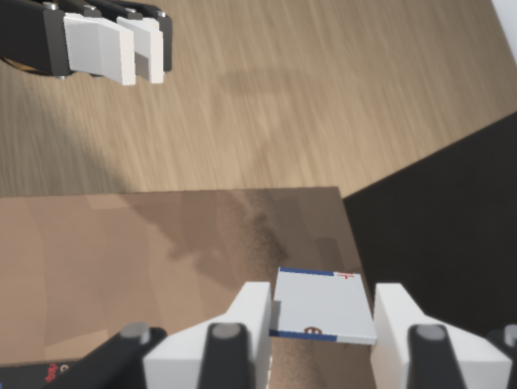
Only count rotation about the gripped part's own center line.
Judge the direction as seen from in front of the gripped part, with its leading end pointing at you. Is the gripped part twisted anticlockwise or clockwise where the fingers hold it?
Anticlockwise
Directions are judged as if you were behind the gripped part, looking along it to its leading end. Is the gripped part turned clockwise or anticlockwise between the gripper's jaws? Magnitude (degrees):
Clockwise, 4.9°
